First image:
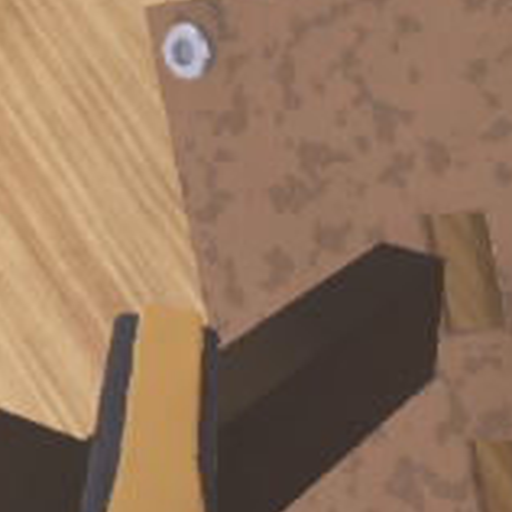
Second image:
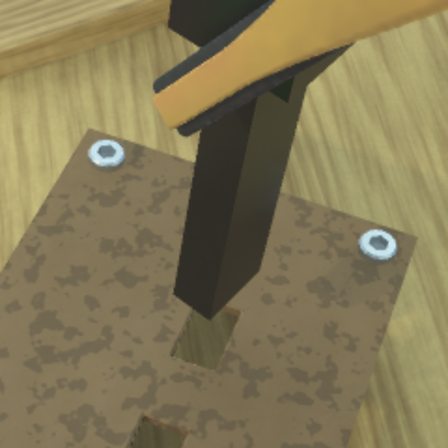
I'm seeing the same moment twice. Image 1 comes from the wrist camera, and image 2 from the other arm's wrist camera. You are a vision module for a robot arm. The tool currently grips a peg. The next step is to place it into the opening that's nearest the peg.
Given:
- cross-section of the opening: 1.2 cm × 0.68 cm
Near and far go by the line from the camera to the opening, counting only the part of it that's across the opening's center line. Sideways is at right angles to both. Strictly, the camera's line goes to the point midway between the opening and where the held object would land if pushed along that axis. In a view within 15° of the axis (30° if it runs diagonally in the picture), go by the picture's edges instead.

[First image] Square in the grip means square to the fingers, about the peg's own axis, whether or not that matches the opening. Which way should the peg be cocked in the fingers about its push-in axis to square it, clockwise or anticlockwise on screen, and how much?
clockwise, 9°
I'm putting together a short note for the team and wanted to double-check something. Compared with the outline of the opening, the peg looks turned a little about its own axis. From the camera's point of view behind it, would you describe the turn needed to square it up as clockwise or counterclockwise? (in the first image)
Counterclockwise
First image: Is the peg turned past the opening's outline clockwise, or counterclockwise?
clockwise
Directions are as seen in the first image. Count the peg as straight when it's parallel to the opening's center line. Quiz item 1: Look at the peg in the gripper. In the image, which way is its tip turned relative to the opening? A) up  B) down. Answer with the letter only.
A
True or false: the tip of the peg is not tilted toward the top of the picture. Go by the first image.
False
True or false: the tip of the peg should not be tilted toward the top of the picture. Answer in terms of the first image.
True
